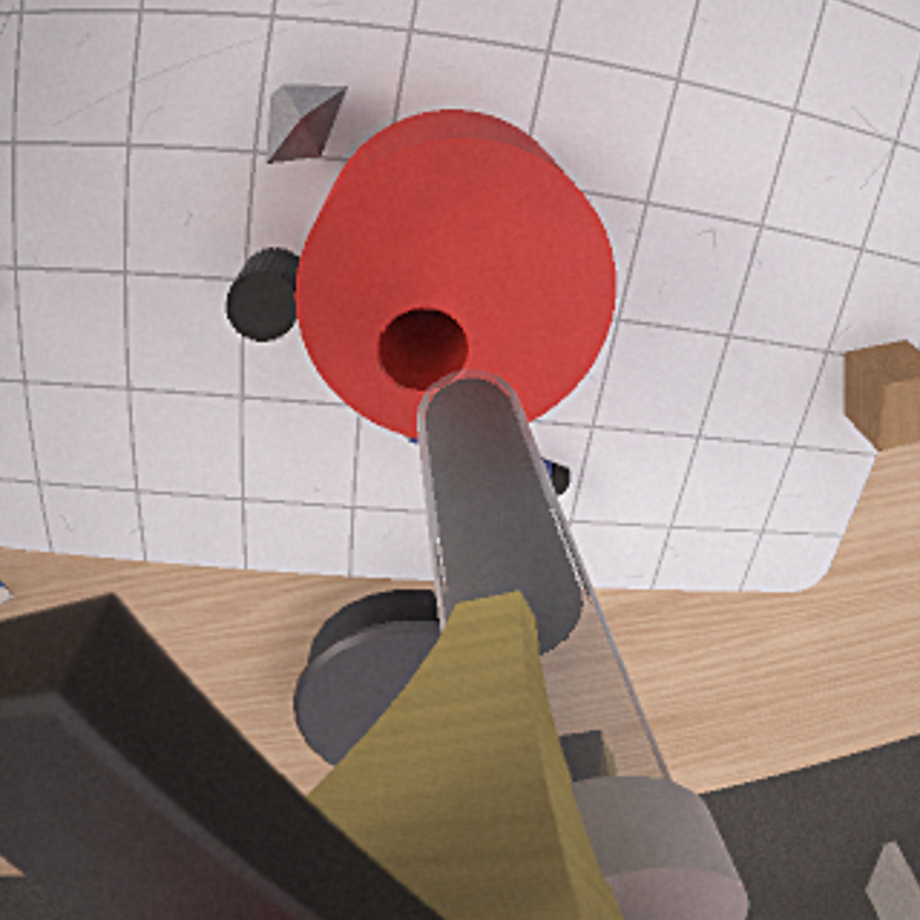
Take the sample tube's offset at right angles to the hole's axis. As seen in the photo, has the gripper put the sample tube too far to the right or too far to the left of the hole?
It has put it too far to the right.

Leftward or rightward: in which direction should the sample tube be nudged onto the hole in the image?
Leftward

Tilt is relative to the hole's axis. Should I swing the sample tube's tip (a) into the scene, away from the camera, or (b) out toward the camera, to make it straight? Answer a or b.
b

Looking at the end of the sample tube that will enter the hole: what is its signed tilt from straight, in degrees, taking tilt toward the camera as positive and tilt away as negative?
-3°

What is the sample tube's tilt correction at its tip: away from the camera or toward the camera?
The tip needs 3° toward the camera.

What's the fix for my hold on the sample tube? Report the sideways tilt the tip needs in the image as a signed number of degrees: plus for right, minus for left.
2°

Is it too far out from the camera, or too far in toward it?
Too far in toward the camera, 4 mm.

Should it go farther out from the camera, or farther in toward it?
Farther out from the camera, 4 mm.
